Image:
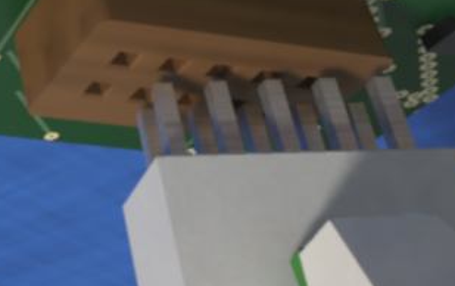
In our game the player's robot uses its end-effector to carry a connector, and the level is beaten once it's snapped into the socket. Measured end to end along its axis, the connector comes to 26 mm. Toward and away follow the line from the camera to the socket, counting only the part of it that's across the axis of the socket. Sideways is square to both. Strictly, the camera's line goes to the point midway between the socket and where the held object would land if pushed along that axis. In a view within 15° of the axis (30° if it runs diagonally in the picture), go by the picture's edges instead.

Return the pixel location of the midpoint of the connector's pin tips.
[258, 97]

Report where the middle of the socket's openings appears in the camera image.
[204, 88]

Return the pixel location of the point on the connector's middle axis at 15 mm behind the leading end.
[299, 241]

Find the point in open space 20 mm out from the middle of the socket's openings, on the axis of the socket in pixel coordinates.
[263, 277]

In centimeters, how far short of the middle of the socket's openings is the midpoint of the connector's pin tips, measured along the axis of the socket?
0.14 cm

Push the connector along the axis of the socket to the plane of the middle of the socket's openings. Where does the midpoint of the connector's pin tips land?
[254, 85]

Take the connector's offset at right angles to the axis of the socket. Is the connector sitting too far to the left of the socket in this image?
No

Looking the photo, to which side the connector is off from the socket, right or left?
Right

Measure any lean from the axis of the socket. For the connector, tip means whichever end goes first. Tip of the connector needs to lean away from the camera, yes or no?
Yes

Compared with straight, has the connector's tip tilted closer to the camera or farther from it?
Closer to the camera.

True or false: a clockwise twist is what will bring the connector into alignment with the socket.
True

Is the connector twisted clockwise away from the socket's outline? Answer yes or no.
No

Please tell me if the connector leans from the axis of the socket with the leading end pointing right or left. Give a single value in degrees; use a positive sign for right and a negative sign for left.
2

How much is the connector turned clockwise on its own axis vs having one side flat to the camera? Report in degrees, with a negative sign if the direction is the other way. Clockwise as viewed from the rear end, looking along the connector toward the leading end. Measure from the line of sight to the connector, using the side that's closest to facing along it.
28
